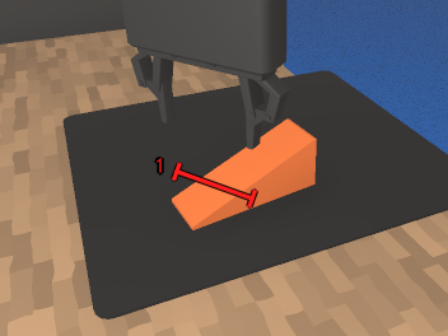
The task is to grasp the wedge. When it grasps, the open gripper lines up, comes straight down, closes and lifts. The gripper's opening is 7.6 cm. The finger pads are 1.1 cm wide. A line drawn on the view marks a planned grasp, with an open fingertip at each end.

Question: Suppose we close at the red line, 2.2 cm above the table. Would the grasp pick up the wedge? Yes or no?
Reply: No
